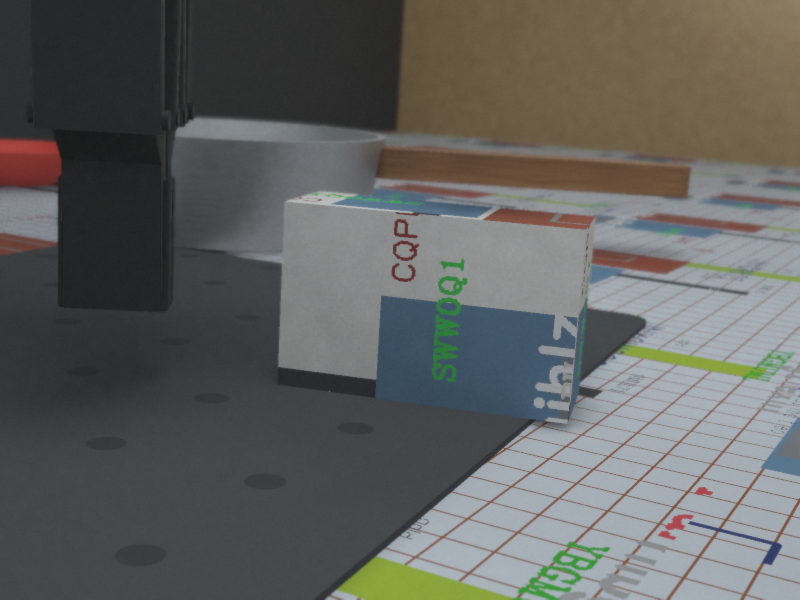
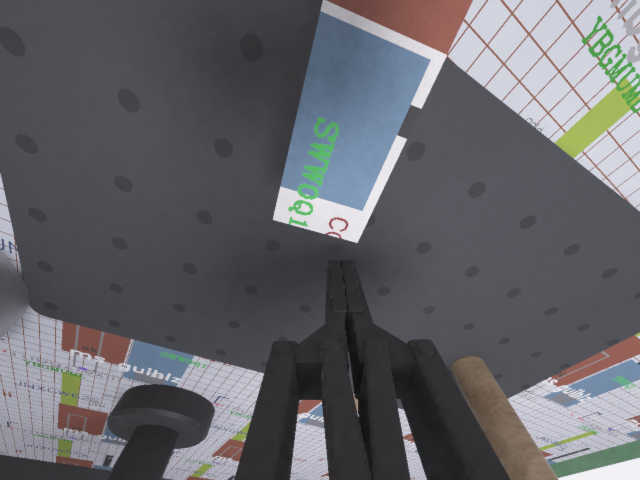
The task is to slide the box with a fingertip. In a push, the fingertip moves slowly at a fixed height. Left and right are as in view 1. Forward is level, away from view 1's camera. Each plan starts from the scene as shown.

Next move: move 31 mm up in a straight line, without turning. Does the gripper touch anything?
No.

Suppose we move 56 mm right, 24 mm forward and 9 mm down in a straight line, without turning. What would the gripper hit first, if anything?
The box

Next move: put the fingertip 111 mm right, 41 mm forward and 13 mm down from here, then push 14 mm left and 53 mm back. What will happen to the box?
It slides, and turns clockwise by about 55° (seen from above).

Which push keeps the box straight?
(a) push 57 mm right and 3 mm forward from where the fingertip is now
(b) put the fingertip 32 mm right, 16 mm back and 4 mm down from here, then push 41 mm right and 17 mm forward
(a)

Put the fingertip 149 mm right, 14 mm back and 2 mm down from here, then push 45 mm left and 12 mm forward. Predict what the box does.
It slides along with almost no turn.

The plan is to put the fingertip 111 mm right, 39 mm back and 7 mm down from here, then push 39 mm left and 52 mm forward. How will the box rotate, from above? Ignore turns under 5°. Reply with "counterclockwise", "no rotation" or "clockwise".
counterclockwise

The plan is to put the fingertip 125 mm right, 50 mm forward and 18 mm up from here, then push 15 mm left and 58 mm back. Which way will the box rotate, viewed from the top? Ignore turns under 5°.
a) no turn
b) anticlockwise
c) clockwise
c

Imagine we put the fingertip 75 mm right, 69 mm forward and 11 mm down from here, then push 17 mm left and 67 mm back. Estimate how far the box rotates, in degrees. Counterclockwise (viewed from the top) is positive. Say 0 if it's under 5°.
52

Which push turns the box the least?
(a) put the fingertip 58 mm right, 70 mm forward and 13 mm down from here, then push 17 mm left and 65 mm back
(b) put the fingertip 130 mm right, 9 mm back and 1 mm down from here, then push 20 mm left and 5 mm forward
(b)
